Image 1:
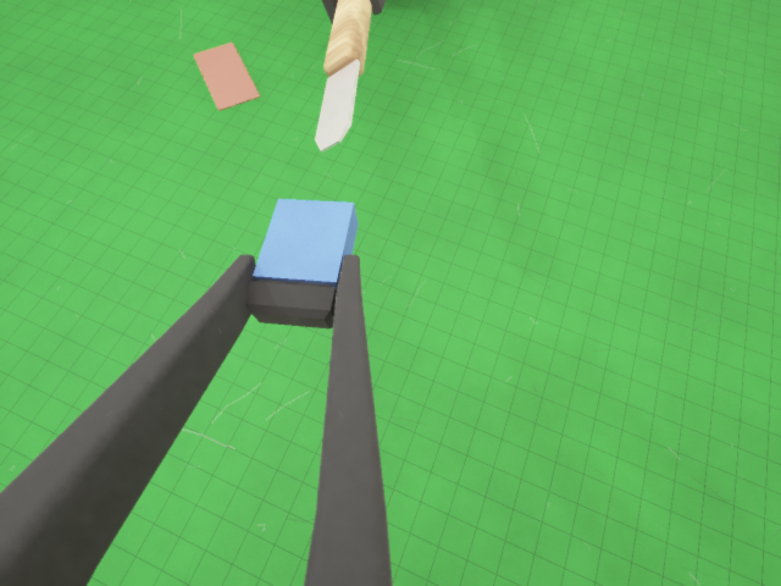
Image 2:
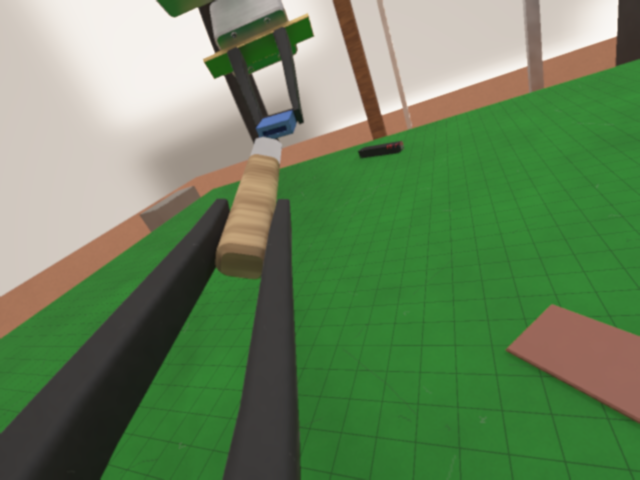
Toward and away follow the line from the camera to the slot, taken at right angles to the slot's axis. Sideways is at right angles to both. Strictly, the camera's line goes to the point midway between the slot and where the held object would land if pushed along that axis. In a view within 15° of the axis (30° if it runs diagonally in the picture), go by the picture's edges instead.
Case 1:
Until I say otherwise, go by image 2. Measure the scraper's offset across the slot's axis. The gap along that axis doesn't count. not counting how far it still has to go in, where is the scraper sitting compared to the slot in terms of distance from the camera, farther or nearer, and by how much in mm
nearer, 2.6 mm

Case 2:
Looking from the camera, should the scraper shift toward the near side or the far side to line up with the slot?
Far side

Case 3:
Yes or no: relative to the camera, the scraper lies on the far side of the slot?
No

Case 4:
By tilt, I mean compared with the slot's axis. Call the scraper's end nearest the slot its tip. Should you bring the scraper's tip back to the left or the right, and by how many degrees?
The right, 5°

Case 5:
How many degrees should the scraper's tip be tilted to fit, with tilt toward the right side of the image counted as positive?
5°

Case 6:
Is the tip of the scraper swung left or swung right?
It's swung left.

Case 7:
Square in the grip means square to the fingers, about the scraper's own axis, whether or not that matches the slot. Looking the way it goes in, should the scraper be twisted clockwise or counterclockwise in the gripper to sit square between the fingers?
It should be twisted counterclockwise in the gripper.

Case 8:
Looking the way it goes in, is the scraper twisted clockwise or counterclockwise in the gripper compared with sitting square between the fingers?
It's twisted clockwise in the gripper.

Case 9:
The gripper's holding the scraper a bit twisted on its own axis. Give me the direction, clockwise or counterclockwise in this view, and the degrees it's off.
Clockwise, 13°

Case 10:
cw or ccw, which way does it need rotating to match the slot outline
ccw

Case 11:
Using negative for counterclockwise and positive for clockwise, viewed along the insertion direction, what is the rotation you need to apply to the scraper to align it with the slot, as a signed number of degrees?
-28°
